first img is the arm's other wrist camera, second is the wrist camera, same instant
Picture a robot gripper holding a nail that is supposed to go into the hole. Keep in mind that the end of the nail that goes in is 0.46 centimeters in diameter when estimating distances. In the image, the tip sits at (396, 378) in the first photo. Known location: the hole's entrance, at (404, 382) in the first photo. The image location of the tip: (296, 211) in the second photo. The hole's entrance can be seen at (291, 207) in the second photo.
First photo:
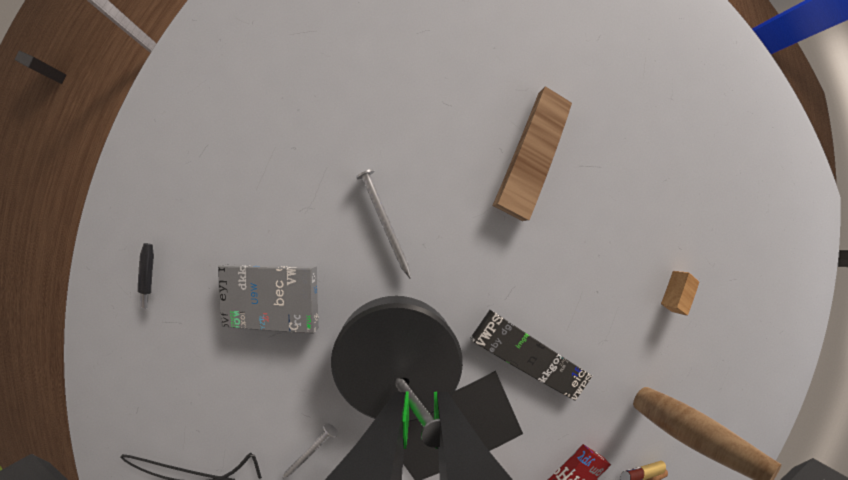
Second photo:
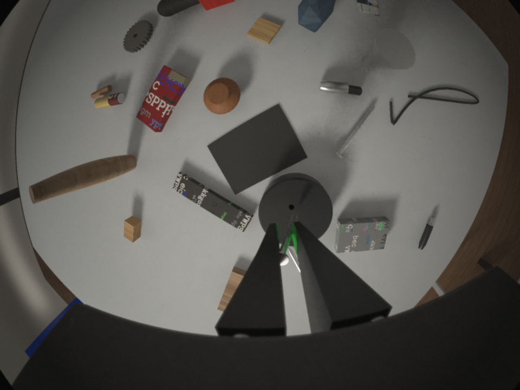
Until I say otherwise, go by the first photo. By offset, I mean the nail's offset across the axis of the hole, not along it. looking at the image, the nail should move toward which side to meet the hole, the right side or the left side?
the right side
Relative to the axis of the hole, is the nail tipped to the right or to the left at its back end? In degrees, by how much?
Right, 11°
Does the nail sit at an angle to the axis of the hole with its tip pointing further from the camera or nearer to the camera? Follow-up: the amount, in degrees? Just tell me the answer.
Further, 5°
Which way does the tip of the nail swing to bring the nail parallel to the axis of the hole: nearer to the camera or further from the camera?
Nearer
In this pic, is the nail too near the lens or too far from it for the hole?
Too near
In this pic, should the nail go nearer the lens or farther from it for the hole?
Farther
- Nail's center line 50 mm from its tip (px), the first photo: (427, 422)
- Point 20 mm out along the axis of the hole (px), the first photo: (406, 401)
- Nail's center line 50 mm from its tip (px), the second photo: (283, 248)
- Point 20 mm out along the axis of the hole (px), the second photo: (292, 216)
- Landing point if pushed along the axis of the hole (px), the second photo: (296, 210)
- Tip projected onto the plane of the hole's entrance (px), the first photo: (396, 376)
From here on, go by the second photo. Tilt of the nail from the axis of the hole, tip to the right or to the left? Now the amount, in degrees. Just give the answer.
Right, 11°
